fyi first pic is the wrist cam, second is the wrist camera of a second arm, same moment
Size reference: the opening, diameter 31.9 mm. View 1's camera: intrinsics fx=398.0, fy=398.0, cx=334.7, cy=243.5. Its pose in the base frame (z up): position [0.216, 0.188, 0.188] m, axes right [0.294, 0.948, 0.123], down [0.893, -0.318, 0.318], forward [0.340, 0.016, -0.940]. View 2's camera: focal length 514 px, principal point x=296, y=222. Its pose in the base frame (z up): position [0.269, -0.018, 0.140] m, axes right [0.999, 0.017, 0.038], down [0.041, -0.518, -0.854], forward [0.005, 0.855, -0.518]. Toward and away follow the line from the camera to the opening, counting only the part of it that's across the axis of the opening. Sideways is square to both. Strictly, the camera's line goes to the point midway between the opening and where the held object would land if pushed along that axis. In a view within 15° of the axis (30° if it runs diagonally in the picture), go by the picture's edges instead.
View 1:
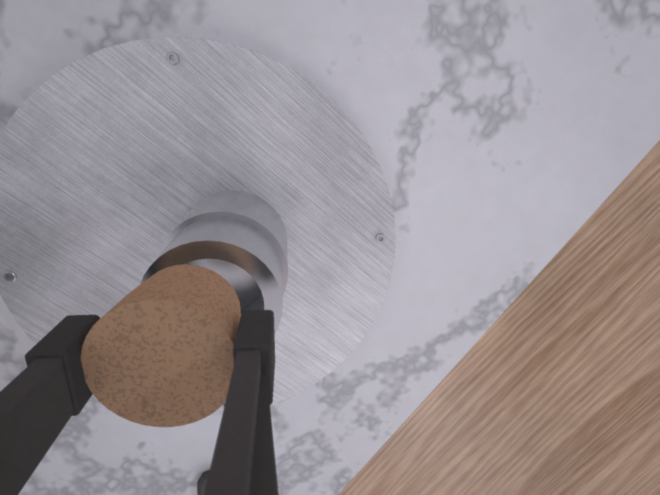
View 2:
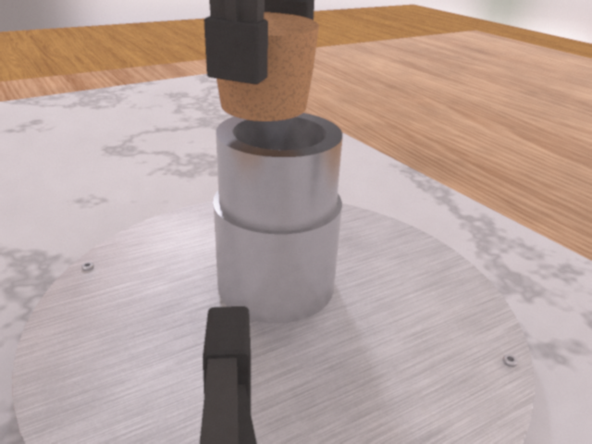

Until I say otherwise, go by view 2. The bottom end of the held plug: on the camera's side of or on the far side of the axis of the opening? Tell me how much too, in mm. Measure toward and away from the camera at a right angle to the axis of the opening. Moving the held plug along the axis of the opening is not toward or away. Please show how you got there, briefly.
View 2: leading end at x=263, y=105, opening at x=279, y=131
View 1: leading end at x=189, y=310, opening at x=211, y=307
Let g be the gap along the axis, d the offset away from view 2's camera, and s the offset to the right in view 2
s ≈ -5.4 mm
In view 2 it looks 8.3 mm out along the axis: 0.93 g + 0.36 d + 0.01 s = 8.3
In view 1 it looks 2.6 mm out along the axis: 0.48 g - 0.6 d + 0.64 s = 2.6
Solving: g = 9.8 mm, d = -2.2 mm
Final answer: 2.2 mm to the camera's side
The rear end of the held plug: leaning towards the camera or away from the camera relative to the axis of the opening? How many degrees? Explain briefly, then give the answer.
If it were straight, the held plug would be seen about 71° from end-on
It's seen about 70° from end-on
Its rear end leans 71 - 70 = 1° towards the camera, so its leading end points away from the camera
Final answer: 1° towards
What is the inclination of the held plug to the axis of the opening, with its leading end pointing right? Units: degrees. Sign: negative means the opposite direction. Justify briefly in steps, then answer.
Leading end at x=263, y=105
10 mm back along its center line: x=264, y=74
If it were straight, that would be at x=264, y=74
The difference has a component of 0.0 px right
At about 3.16 px/mm, that's 0.0 / 3.16 = 0.0 mm
Its rear end leans asin(0.0 / 10) = 0° that way
Final answer: 0
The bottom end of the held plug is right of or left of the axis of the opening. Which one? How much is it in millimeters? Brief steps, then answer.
Leading end at x=263, y=105, opening at x=279, y=131
Gap along the axis ≈ 9.8 mm
Pushed straight in, it lands at x=263, y=133
Its miss has a component of 15.9 px left
Scale that way ≈ 2.95 px/mm
Offset = 15.9 / 2.95 = 5.4 mm
Final answer: 5.4 mm left
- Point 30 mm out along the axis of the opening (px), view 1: x=190, y=366
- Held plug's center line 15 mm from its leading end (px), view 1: x=175, y=340
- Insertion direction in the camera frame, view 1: [-0.12, -0.32, 0.94]
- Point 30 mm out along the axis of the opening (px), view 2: x=281, y=40
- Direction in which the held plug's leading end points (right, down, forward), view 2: [-0.04, 0.84, 0.54]
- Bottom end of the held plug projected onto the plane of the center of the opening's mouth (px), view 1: x=196, y=295
